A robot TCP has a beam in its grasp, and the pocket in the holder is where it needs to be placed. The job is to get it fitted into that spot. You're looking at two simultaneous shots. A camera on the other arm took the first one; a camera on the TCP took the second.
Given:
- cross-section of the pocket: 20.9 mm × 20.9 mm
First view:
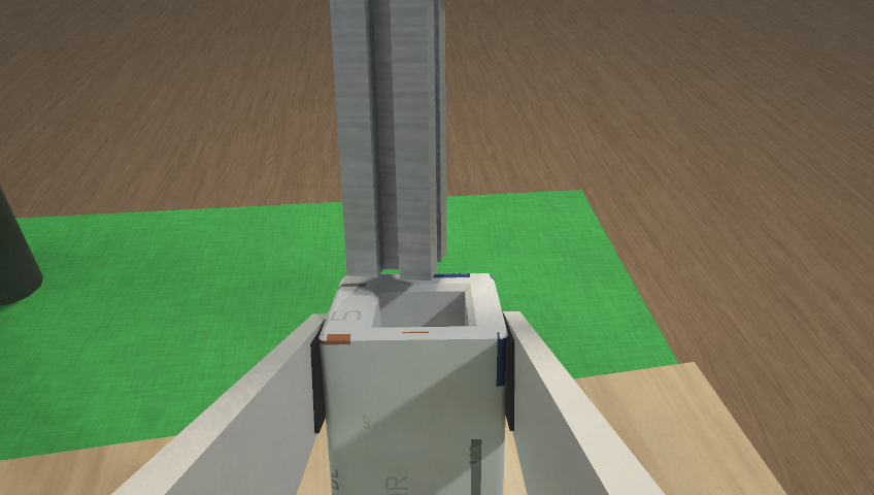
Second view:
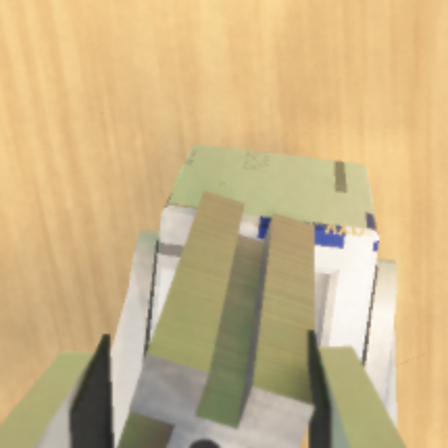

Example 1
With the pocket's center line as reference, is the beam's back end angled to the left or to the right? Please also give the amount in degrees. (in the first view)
0.0°
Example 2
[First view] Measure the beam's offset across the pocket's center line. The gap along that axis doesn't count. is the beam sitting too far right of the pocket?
no
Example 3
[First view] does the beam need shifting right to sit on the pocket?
yes
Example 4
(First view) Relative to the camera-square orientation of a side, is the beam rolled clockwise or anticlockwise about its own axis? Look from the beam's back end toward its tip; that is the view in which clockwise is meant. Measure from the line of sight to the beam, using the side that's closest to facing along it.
Clockwise
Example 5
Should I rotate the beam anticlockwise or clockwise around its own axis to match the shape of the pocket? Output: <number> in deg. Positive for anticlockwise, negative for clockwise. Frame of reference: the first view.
+11.3
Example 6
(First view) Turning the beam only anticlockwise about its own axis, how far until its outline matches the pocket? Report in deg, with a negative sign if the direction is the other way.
+11.3
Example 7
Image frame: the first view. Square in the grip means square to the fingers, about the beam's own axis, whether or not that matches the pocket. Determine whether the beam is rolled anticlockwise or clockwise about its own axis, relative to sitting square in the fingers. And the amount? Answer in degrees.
Clockwise, 18.8°
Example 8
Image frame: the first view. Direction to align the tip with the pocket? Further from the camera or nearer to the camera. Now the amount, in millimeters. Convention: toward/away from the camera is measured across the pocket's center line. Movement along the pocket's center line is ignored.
Nearer, 13.4 mm
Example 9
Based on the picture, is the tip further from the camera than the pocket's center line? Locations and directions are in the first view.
Yes
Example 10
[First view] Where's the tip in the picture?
(399, 263)
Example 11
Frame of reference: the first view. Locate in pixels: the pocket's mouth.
(420, 303)
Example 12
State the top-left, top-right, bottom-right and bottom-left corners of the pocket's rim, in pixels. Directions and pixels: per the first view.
(379, 286), (464, 285), (469, 323), (370, 324)
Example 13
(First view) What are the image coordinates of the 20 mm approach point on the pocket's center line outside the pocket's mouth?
(419, 219)
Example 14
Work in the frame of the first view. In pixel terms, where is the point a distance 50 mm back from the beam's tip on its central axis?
(392, 48)
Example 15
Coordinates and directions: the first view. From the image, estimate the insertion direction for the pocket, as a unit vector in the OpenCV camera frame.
[0.01, 0.95, 0.32]
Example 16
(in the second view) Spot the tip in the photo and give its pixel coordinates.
(241, 260)
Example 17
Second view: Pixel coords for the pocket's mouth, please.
(265, 323)
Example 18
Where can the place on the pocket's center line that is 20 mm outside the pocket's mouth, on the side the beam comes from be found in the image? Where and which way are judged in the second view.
(260, 366)
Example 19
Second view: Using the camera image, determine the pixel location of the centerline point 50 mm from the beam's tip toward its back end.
(220, 372)
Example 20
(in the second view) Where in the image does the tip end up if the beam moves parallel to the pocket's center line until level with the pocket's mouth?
(243, 251)
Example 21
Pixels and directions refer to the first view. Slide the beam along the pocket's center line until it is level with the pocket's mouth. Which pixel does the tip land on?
(399, 282)
